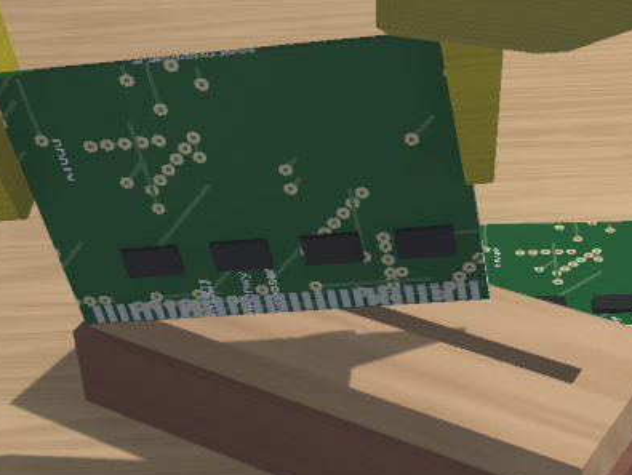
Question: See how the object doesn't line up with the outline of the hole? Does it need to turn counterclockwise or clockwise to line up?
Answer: clockwise
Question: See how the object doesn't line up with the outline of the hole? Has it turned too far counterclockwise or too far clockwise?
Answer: counterclockwise
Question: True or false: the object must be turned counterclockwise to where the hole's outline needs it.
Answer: False
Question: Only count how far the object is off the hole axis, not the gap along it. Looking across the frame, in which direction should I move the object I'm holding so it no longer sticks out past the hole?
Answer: To the right.
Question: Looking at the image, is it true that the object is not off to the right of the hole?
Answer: Yes
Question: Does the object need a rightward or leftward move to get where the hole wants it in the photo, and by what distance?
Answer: Rightward, 16 mm
